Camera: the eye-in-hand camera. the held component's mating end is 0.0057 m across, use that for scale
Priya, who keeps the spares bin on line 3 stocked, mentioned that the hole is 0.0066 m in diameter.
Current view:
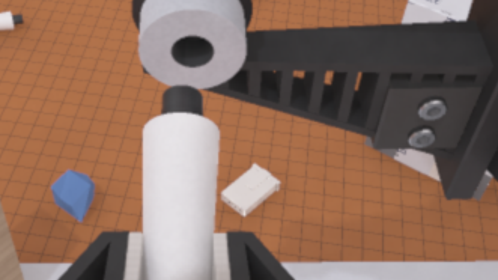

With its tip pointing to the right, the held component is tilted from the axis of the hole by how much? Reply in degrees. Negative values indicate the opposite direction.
1

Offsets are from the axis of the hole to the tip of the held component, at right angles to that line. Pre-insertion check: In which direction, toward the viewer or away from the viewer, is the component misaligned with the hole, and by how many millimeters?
Toward the viewer, 1 mm

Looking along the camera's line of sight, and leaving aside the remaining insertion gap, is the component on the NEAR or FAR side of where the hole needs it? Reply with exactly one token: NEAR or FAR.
NEAR

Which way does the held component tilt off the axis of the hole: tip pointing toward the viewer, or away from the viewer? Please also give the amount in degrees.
toward, 9 deg

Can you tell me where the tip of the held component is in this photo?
[182, 96]

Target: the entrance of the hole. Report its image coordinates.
[192, 51]

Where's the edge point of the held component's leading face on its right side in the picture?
[203, 96]

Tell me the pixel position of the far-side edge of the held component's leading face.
[182, 107]

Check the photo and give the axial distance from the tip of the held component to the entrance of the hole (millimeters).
10 mm

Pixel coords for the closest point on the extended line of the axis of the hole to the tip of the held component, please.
[193, 101]

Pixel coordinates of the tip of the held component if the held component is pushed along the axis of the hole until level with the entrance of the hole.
[182, 46]

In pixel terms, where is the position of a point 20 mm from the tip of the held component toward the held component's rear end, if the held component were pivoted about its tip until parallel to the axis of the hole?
[182, 215]
